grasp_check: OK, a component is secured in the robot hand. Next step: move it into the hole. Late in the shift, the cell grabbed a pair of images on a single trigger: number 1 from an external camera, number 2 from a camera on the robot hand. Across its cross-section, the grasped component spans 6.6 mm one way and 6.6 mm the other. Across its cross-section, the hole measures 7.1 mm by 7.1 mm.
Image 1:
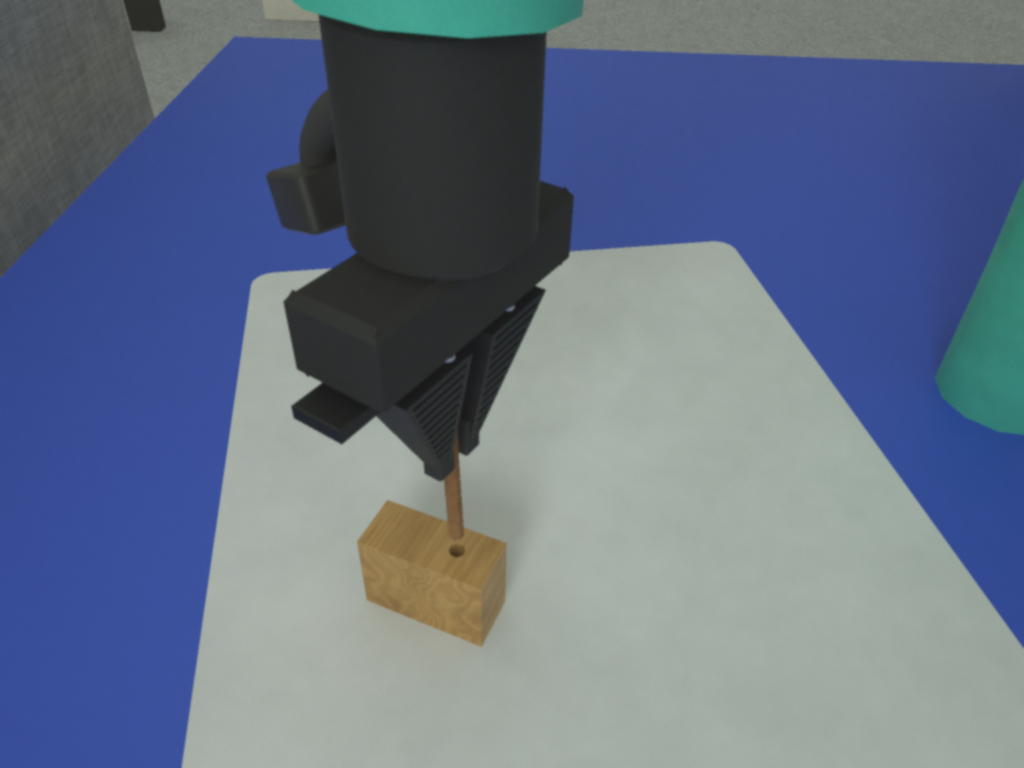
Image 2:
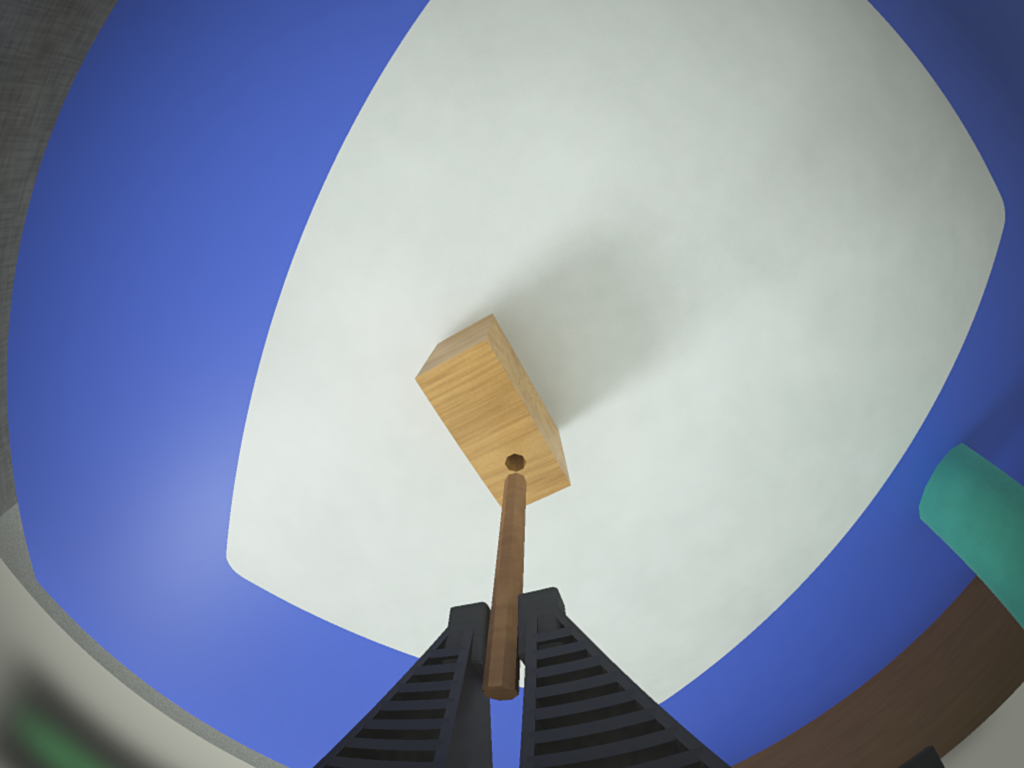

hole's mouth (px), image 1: (457, 550)
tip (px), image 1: (456, 534)
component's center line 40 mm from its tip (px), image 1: (451, 474)
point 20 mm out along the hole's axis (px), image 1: (455, 521)
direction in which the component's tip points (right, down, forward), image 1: [0.00, 0.73, 0.69]
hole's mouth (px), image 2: (515, 462)
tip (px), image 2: (515, 481)
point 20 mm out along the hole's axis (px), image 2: (515, 495)
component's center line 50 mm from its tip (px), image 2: (507, 600)
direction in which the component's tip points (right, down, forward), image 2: [0.05, -0.37, 0.93]
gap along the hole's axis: 11.7 mm
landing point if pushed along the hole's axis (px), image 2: (515, 463)
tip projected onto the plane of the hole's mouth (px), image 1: (457, 550)
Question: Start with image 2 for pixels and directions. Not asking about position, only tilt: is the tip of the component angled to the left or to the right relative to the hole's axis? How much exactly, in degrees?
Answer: right, 3°
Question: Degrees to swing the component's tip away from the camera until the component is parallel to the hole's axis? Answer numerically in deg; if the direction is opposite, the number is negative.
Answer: 1
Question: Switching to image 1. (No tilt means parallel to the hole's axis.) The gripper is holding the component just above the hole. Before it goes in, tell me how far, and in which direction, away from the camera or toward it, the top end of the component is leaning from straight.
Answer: 3 degrees, toward the camera
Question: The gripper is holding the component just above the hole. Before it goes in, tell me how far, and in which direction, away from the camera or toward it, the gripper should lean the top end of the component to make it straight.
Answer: 3 degrees, away from the camera
